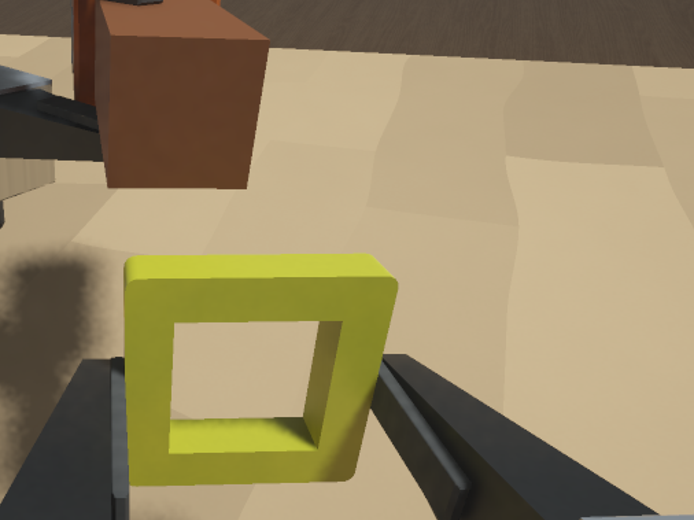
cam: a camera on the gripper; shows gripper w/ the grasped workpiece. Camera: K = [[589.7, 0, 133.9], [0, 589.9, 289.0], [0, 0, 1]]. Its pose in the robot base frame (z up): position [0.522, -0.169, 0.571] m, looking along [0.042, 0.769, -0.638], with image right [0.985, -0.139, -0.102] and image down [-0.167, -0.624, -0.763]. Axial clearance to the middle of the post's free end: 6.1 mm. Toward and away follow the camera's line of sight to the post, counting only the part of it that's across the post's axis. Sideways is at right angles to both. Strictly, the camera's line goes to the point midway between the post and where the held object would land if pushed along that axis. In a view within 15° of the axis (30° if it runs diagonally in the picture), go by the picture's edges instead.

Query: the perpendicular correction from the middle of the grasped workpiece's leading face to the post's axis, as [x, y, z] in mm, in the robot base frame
[-3.1, 2.7, 23.6]
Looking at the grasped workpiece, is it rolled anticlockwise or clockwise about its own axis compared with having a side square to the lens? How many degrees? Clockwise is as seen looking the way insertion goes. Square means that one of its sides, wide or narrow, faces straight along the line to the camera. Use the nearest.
21 degrees clockwise
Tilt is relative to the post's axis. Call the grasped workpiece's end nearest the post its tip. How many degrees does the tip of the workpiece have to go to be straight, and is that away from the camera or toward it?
7°, toward the camera
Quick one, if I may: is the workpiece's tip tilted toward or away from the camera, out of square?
Away
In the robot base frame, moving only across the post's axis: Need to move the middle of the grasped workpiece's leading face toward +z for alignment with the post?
yes
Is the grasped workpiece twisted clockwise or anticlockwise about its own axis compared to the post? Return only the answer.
anticlockwise
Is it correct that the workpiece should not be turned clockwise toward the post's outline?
No
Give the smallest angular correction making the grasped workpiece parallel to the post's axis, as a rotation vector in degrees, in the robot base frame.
[6, 0, 3]
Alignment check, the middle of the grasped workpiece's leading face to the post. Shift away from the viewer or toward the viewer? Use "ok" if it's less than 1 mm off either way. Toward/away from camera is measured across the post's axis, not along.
toward
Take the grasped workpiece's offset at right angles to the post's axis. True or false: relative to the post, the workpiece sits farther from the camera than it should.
True
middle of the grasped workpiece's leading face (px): [239, 359]
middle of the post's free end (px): [184, 118]
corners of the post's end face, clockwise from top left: [110, 35], [270, 40], [246, 189], [107, 188]
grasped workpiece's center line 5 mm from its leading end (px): [250, 389]
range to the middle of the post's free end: 5.5 cm
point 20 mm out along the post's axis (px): [238, 217]
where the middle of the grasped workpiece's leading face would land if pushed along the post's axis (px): [226, 324]
